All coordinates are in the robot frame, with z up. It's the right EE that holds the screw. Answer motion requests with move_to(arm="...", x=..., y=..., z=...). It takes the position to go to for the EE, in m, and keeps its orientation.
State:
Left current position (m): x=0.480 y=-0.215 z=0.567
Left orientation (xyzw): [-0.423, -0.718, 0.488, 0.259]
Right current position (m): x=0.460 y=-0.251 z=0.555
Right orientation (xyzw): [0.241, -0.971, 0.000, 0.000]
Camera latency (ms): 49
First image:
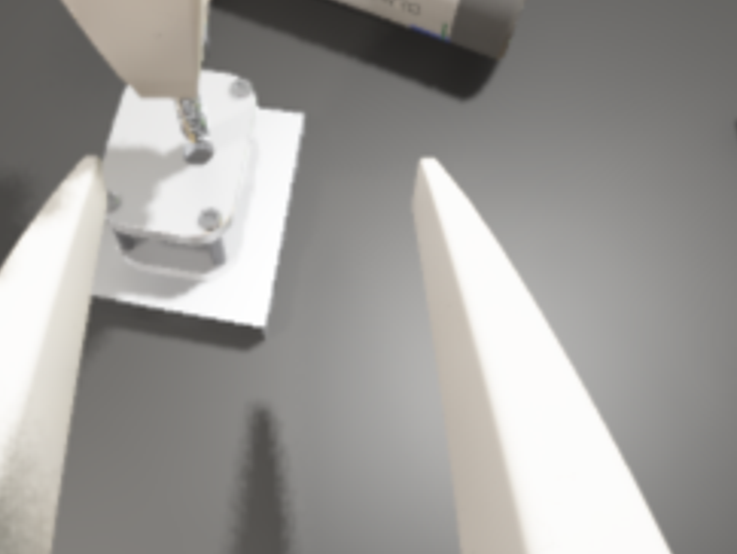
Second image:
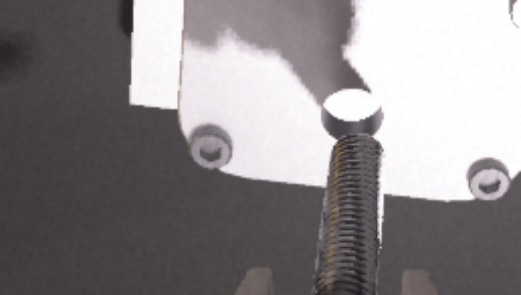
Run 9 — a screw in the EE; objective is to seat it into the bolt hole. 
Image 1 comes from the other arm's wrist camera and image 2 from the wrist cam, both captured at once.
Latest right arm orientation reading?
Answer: [0.241, -0.971, 0.000, 0.000]
